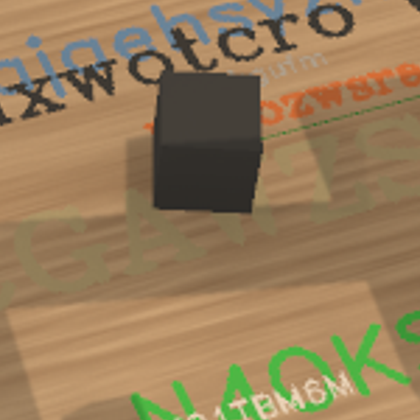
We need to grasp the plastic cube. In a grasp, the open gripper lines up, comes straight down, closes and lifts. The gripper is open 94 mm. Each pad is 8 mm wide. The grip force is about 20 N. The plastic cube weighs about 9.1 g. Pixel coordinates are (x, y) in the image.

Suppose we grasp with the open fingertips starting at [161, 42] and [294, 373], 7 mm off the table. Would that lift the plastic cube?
Yes.
